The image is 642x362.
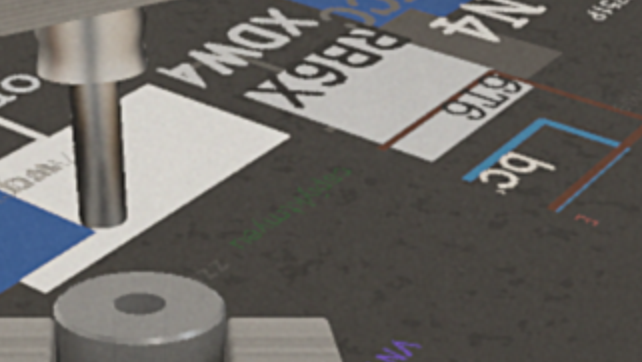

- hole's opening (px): (139, 303)
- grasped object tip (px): (103, 220)
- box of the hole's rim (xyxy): [112, 292, 166, 314]
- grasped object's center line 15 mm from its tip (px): (91, 46)
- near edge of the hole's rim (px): (140, 314)
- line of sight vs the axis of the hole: 66°
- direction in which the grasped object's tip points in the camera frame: [0.05, 0.84, 0.54]
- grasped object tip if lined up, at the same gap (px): (138, 220)
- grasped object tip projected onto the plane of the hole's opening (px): (105, 303)
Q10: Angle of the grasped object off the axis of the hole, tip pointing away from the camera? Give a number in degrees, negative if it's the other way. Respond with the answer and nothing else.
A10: +1
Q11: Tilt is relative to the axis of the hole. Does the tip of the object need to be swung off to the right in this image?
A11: No.
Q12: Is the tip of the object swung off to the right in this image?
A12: Yes.
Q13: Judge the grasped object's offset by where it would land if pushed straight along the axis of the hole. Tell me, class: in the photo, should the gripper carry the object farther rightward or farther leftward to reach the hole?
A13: It should carry it farther rightward.
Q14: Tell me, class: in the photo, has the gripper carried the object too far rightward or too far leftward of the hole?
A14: It has carried it too far leftward.
